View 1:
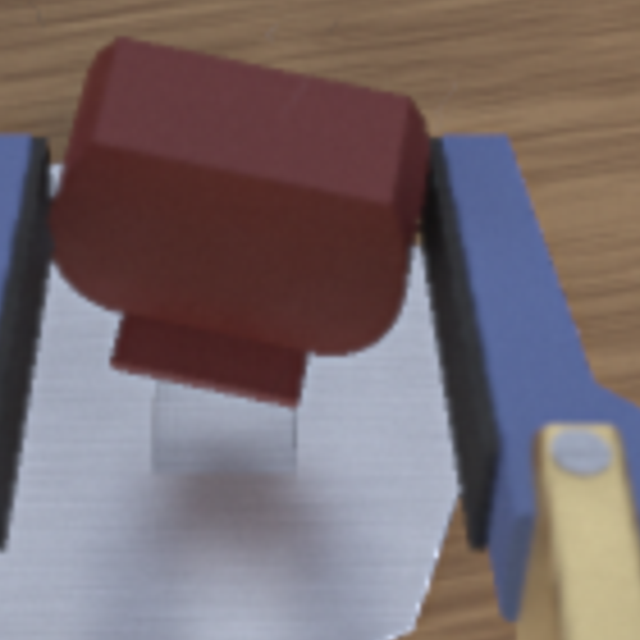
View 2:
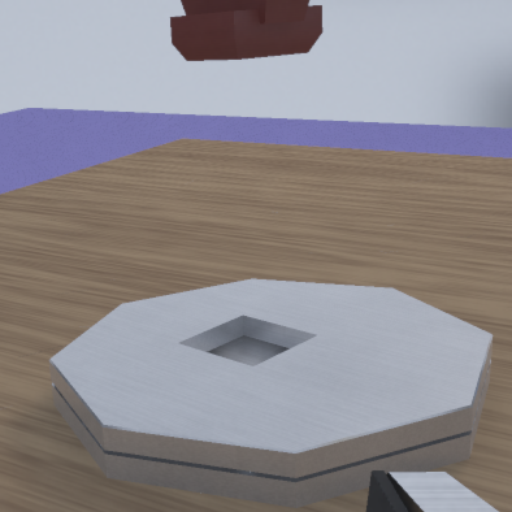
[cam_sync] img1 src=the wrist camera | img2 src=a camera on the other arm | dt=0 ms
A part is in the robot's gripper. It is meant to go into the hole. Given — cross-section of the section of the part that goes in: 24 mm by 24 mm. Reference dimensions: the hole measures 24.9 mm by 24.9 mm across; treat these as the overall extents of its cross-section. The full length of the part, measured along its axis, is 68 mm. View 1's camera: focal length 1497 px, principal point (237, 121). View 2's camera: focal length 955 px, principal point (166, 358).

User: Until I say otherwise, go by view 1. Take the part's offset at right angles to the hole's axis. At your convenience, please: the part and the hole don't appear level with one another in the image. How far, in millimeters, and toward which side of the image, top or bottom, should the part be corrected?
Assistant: Toward the top, 2.9 mm

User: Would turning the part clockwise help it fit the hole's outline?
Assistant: No.

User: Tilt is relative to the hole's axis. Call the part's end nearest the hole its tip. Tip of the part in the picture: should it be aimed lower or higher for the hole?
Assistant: lower

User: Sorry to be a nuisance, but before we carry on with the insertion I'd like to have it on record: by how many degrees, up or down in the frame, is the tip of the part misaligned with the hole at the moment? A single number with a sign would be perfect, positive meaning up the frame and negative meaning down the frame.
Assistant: +2°

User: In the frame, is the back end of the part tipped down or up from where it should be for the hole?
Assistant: down

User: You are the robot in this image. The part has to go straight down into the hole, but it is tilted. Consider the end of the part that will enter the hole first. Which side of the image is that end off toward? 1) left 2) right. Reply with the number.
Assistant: 1

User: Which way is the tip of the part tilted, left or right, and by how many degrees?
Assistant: Left, 3 degrees

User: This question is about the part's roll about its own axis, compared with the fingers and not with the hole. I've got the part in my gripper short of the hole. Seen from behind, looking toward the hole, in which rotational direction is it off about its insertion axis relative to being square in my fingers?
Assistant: Clockwise

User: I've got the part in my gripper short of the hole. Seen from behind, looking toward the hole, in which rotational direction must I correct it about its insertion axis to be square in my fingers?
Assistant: Counter-clockwise

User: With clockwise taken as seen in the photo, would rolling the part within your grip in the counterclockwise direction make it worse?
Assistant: No
